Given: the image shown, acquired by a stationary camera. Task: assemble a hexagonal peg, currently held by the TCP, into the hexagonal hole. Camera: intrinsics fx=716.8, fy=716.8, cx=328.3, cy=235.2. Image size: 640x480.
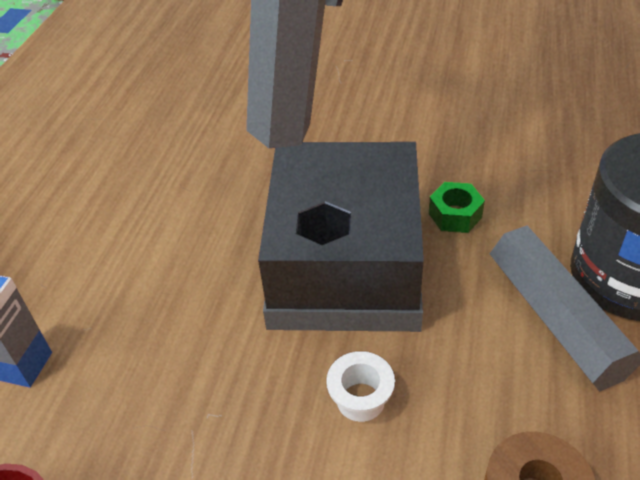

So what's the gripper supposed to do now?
Swing the hexagonal peg's top 9 deg left and 4 deg to the far side, pivoting on its tip. Roll it 12 deg counterclockwise, as seen from its top. Move the hexagonal peg 15.8 mm right and 6.9 mm to the near side. Then slide it straight in.
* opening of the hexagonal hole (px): (323, 222)
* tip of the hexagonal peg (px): (278, 127)
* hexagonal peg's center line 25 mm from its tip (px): (282, 78)
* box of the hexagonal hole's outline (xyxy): [297, 203, 349, 243]
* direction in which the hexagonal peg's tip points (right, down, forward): [-0.11, 0.64, 0.76]
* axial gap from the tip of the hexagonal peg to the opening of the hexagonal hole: 51.2 mm
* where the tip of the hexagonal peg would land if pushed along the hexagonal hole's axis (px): (288, 215)
